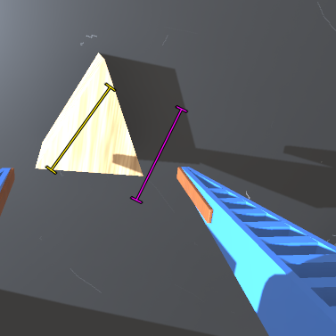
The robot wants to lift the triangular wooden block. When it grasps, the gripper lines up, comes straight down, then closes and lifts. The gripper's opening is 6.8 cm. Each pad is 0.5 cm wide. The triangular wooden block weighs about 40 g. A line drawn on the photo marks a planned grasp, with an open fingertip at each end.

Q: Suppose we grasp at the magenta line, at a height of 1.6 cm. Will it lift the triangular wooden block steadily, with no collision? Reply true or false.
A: false
